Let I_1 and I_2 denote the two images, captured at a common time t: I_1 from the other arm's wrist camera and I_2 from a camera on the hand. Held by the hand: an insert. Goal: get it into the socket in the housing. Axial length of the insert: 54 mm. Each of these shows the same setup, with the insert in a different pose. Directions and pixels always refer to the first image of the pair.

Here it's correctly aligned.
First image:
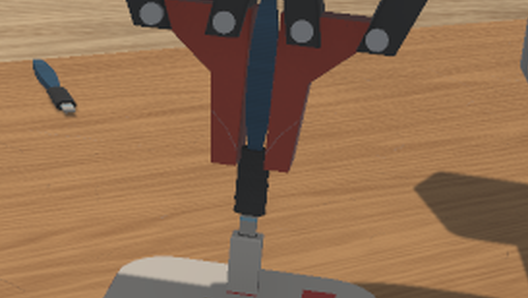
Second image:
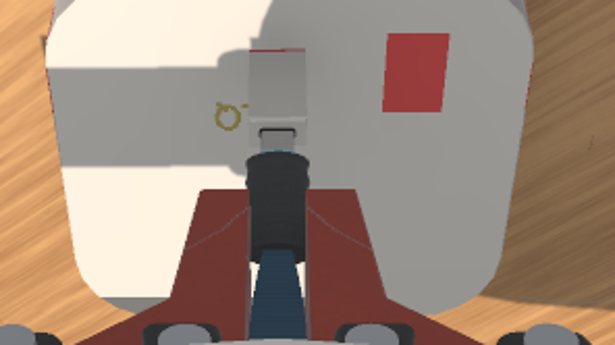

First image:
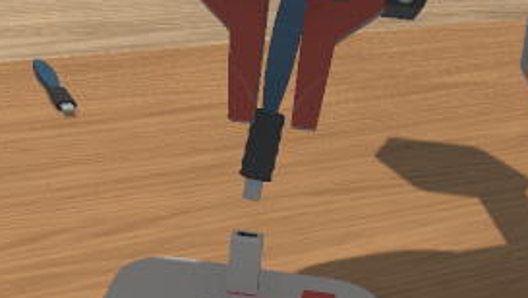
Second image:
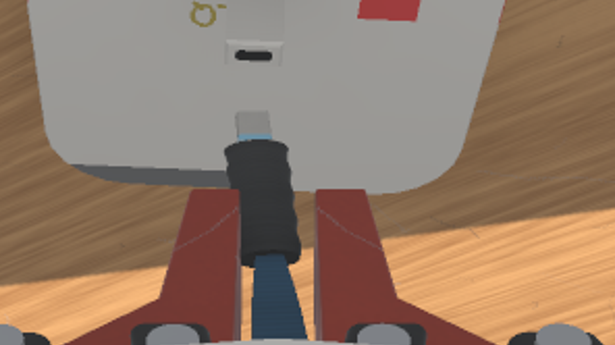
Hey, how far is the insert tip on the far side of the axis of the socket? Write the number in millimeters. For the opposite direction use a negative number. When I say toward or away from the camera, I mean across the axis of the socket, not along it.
-0.2
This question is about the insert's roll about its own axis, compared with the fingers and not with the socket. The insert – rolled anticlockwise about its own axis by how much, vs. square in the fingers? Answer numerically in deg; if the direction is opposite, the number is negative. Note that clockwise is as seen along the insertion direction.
-4.6
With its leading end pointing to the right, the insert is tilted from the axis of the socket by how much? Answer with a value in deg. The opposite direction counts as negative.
-6.6
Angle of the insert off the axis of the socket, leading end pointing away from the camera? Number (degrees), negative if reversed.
-1.7
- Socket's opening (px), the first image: (247, 234)
